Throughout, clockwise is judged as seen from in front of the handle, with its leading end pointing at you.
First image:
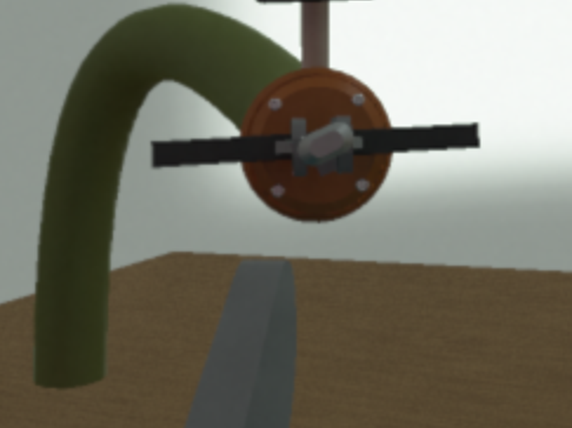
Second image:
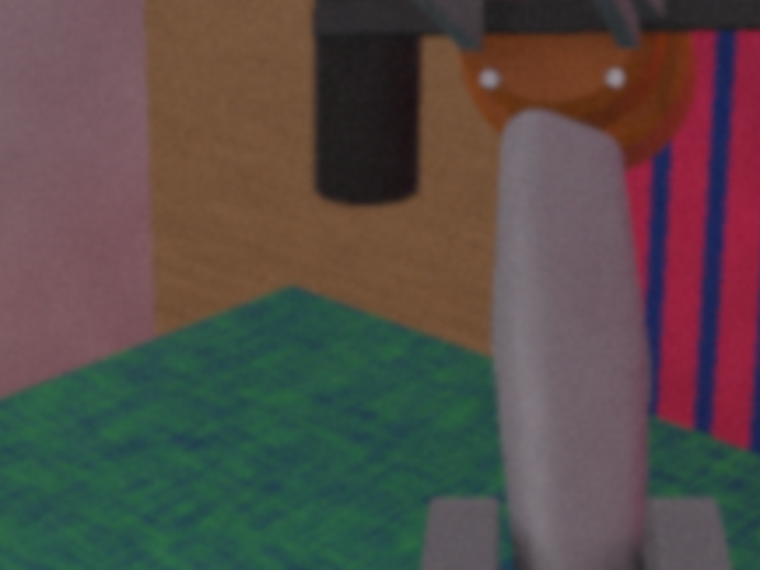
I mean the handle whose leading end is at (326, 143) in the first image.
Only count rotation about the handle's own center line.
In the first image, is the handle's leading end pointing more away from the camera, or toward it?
Toward
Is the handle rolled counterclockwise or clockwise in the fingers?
Counterclockwise
